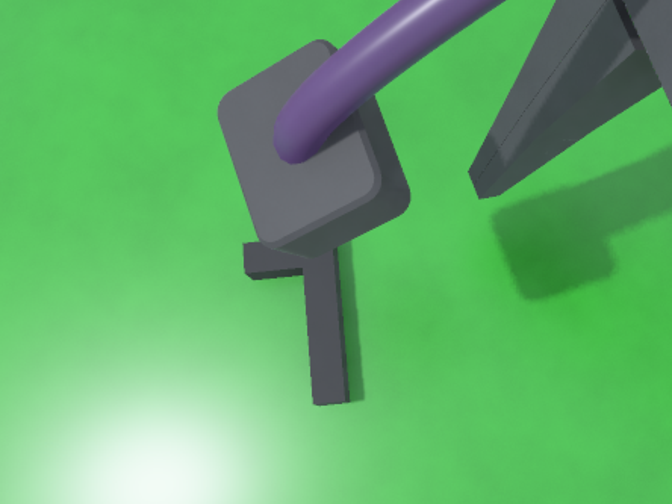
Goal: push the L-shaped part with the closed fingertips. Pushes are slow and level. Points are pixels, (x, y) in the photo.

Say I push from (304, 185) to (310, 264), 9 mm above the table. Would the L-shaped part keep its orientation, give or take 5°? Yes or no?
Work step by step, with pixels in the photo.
In the photo, it goes mostly down.
The center of mass is at (312, 304).
The push's line passes through the center of mass.
Pushing down, through the center of mass, slides it with almost no turn.
Answer: Yes
